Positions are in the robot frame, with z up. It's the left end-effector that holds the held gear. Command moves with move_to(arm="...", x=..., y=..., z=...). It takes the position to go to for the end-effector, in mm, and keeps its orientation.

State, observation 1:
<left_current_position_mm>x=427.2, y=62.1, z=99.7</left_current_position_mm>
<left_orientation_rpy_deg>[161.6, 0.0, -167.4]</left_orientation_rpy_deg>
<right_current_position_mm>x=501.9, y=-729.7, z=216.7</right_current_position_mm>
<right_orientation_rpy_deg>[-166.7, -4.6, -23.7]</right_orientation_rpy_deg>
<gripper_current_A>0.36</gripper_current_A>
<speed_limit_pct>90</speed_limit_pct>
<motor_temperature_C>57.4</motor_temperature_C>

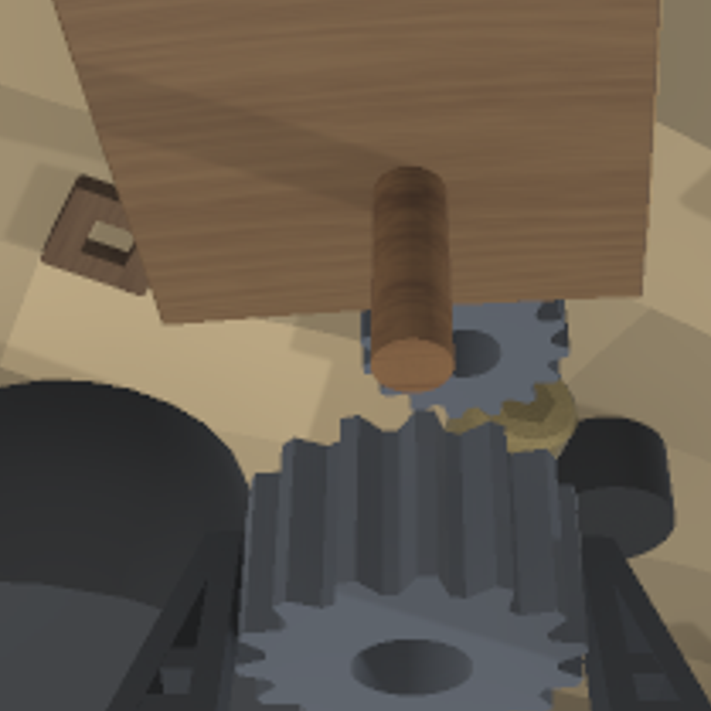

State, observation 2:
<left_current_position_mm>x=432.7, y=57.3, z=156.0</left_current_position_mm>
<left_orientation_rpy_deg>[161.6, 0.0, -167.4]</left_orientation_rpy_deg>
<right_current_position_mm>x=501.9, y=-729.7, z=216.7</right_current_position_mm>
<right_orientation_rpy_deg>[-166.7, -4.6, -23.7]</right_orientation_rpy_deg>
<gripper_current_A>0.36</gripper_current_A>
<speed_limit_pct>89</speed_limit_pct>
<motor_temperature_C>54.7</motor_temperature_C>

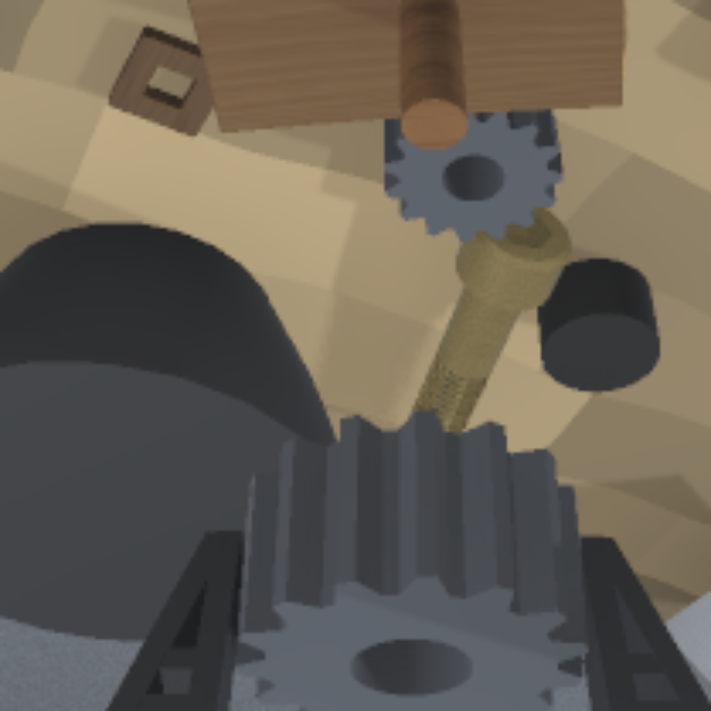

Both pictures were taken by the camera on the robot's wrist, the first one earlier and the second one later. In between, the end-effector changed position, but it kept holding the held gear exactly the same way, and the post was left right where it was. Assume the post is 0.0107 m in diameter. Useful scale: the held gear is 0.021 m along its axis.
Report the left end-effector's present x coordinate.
432.7 mm
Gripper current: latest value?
0.36 A
